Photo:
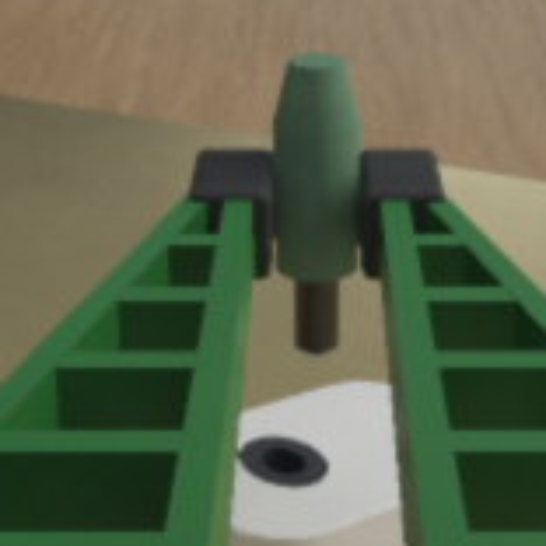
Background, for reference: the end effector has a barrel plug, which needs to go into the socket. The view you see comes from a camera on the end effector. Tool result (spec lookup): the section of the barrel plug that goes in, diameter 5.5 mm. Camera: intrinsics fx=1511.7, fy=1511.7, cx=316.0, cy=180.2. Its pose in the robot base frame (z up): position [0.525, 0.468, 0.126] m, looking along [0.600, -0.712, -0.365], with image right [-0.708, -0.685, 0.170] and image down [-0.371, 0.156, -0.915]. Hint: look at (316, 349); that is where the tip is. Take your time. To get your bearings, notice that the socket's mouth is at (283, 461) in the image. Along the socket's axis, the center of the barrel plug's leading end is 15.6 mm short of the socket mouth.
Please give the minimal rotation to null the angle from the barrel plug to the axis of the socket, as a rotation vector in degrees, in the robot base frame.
[5, -8, 0]
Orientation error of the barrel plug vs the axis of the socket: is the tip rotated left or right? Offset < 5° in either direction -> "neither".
right
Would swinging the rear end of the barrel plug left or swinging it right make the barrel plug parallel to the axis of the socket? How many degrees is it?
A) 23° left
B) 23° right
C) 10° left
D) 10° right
D
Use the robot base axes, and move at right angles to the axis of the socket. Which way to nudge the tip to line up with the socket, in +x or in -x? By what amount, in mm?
0 mm
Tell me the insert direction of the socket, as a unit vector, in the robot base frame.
[0.00, 0.00, -1.00]
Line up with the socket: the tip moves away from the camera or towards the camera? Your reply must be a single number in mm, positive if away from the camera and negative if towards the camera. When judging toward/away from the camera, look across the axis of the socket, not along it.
-1
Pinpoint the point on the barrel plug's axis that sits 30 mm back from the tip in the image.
(316, 112)
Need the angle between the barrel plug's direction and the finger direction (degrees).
90°
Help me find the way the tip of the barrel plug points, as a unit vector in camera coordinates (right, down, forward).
[0.00, 0.94, 0.34]
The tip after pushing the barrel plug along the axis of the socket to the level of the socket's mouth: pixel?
(295, 458)
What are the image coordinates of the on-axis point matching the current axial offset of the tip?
(304, 351)
